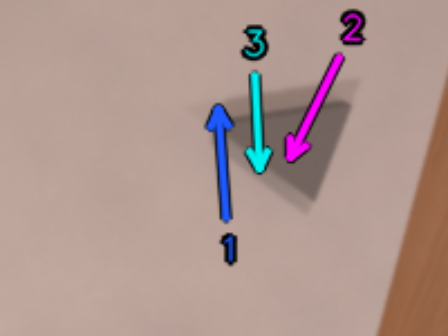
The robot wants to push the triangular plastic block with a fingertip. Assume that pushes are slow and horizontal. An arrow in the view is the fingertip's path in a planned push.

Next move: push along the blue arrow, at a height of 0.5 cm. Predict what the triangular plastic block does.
It slides, and turns clockwise by about 20° (seen from above).
